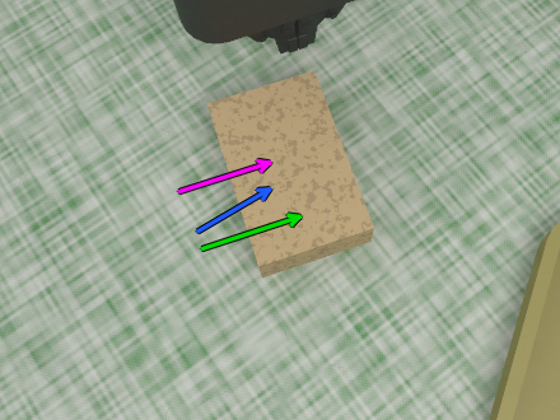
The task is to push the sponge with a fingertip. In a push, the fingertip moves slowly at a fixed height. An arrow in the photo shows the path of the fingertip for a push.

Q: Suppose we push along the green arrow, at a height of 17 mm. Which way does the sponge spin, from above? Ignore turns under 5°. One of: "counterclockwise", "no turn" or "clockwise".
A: counterclockwise
